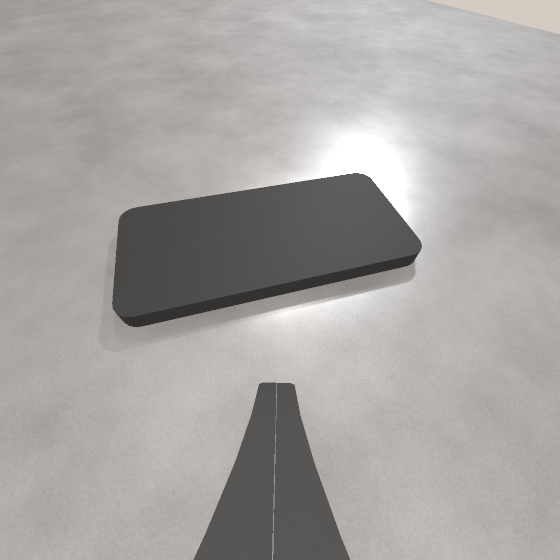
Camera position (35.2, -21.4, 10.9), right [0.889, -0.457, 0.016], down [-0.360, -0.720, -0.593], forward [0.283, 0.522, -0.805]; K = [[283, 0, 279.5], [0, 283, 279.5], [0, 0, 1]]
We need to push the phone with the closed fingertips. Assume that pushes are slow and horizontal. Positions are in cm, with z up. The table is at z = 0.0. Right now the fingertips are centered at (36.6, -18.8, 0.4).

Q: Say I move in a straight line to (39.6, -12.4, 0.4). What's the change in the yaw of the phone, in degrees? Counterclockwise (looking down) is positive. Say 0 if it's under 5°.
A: 0
